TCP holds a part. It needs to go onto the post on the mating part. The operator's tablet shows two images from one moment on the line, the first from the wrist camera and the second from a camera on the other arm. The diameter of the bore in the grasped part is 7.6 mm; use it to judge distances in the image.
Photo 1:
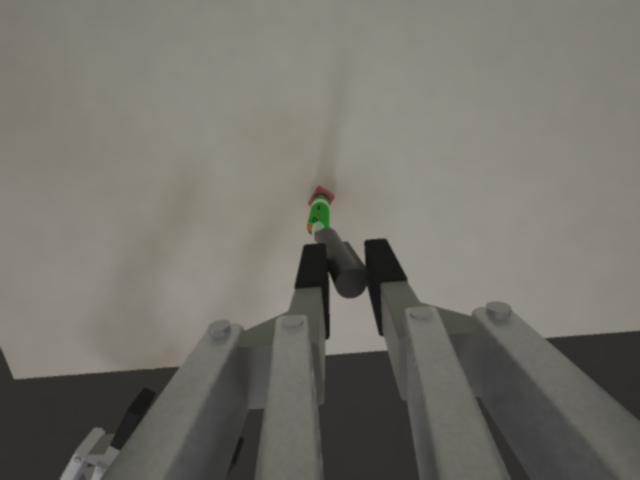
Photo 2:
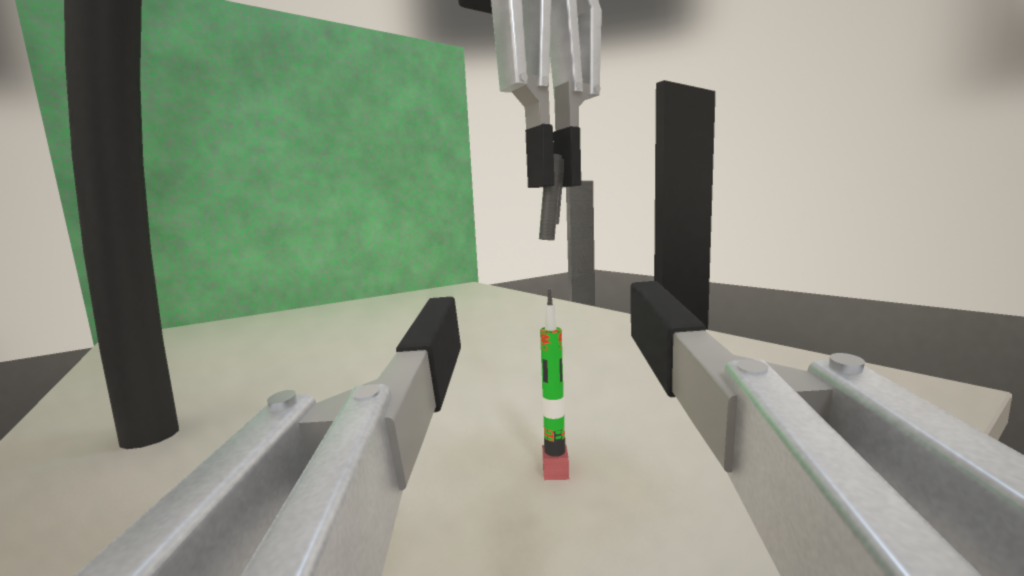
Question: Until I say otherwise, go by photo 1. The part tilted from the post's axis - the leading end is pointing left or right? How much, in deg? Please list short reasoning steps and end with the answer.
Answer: Leading end at [326, 238]
50 mm back along its center line: [349, 281]
If it were straight, that would be at [325, 283]
The difference has a component of 23.8 px right
At about 3.15 px/mm, that's 23.8 / 3.15 = 7.6 mm
Its back end leans asin(7.6 / 50) = 9° that way, so its leading end points left
=> 9° left
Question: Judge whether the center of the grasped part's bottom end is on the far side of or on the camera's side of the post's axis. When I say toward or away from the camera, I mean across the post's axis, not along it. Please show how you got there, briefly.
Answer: Photo 1: leading end at [326, 238], post at [316, 239]
Photo 2: leading end at [546, 239], post at [549, 288]
Let g be the gap along the axis, d the offset away from photo 1's camera, and s the offset to the right in photo 1
s ≈ 4.9 mm
In photo 1 it looks -1.2 mm out along the axis: 0.29 g + 0.96 d - 0.04 s = -1.2
In photo 2 it looks 30.8 mm out along the axis: 0.98 g - 0.16 d + 0.09 s = 30.8
Solving: g = 29.4 mm, d = -9.9 mm
=> Camera's side
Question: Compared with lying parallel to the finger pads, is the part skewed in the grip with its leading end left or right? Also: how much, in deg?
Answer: 9° left
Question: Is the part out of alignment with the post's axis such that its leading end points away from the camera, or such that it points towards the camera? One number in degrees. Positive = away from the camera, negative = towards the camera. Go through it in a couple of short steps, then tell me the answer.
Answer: Leading end at [326, 238]
50 mm back along its center line: [349, 281]
If it were straight, that would be at [325, 283]
The difference has a component of 3.0 px towards the camera
At about 2.91 px/mm, that's 3.0 / 2.91 = 1.0 mm
Its back end leans asin(1.0 / 50) = 1° that way, so its leading end points away from the camera
=> +1
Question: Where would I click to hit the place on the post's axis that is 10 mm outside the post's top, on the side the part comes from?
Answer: [316, 245]
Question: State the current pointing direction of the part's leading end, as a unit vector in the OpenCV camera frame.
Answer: [-0.13, -0.28, 0.95]
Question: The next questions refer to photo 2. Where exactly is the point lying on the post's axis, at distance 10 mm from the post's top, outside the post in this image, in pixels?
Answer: [548, 272]
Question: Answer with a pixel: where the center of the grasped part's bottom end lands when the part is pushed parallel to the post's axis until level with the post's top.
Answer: [548, 285]
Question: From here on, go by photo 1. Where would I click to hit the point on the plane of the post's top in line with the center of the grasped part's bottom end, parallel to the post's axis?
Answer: [327, 222]
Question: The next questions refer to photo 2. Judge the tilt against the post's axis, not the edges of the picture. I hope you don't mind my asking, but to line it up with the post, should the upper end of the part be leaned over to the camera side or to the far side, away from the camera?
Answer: Camera side
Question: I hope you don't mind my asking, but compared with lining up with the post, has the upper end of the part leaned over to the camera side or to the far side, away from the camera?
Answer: Far side
